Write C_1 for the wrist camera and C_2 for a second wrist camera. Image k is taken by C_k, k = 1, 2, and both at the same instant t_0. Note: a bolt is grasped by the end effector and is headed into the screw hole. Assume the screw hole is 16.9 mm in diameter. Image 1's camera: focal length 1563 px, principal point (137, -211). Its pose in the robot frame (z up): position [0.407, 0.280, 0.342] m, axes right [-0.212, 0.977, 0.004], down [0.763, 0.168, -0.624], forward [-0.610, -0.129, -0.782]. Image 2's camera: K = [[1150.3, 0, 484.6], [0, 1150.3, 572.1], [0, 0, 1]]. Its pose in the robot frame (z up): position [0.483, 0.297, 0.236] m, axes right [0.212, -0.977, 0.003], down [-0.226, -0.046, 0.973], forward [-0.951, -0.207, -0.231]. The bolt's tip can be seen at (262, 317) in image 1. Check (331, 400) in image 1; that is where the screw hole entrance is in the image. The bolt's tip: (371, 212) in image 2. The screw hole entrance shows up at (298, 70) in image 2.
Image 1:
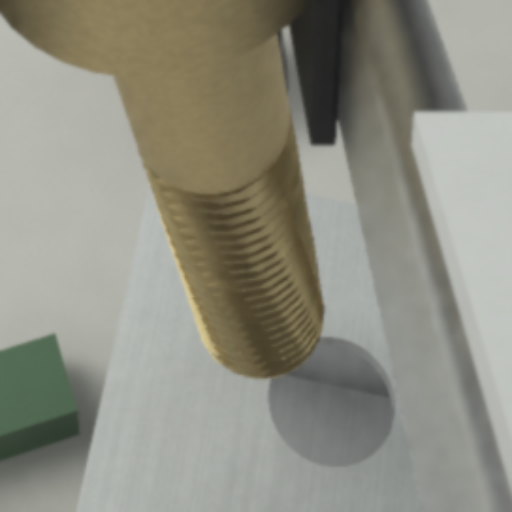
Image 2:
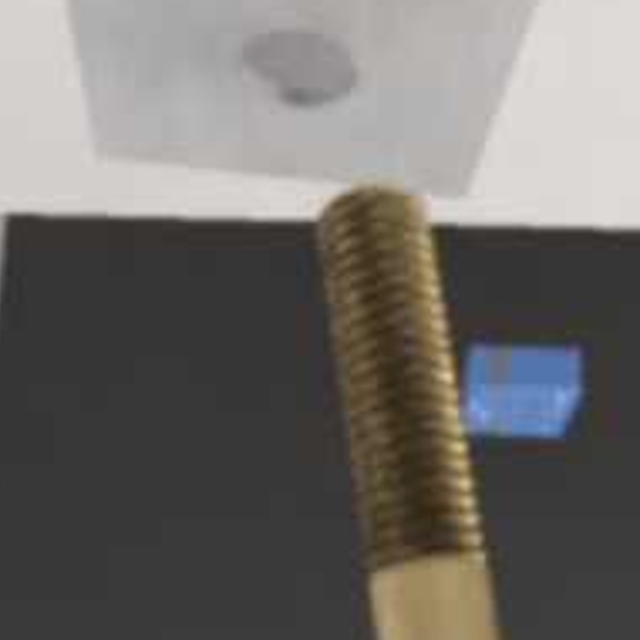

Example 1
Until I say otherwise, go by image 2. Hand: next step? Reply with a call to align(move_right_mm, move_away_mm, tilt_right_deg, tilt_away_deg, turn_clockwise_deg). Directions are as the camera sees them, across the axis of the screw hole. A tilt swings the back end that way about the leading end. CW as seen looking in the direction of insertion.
align(-10.9, -2.1, -9, 1, 0)
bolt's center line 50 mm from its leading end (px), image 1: (215, 134)
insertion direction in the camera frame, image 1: [0.00, 0.62, 0.78]
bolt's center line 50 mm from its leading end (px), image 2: (424, 550)
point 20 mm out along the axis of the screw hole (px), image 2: (293, 196)
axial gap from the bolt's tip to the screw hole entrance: 20 mm
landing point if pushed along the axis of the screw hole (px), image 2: (374, 86)
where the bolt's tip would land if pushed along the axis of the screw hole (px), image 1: (252, 372)
